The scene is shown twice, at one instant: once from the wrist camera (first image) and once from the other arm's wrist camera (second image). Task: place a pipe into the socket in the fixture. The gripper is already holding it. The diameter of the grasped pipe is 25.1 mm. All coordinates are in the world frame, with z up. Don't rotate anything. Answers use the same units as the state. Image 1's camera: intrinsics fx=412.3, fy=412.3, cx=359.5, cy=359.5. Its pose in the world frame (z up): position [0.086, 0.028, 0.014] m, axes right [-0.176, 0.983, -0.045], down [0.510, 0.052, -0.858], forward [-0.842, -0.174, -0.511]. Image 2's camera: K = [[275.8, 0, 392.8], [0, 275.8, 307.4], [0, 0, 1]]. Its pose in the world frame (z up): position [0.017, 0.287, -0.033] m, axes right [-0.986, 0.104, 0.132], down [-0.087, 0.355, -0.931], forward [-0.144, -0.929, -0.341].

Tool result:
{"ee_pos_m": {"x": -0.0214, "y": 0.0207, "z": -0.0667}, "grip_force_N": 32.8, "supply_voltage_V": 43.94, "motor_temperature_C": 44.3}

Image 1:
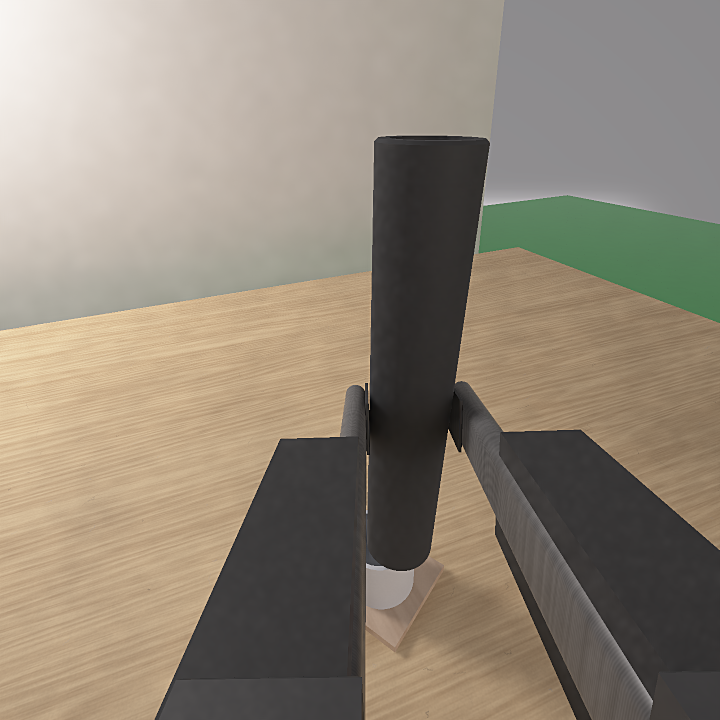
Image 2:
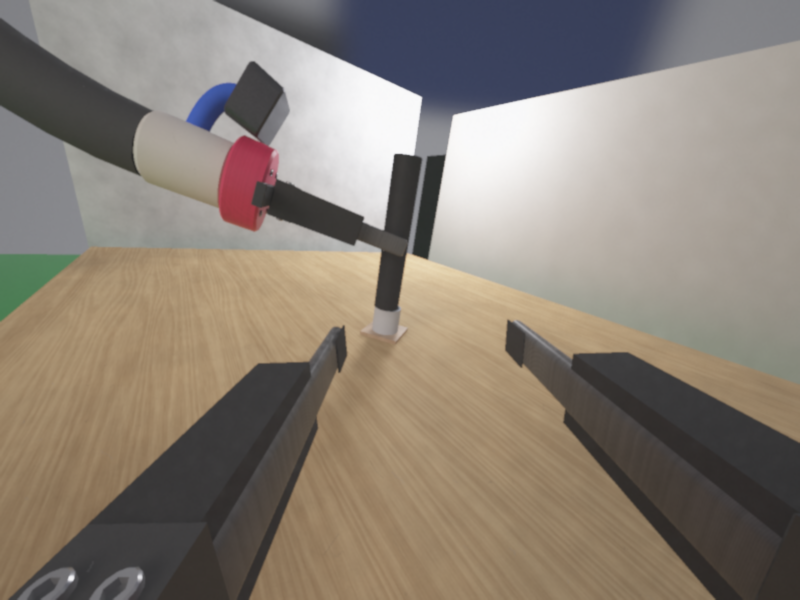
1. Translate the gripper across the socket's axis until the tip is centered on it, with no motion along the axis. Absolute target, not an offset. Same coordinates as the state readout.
{"x": -0.0245, "y": 0.0126, "z": -0.0667}
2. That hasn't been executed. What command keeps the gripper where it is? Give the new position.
{"x": -0.0214, "y": 0.0207, "z": -0.0667}
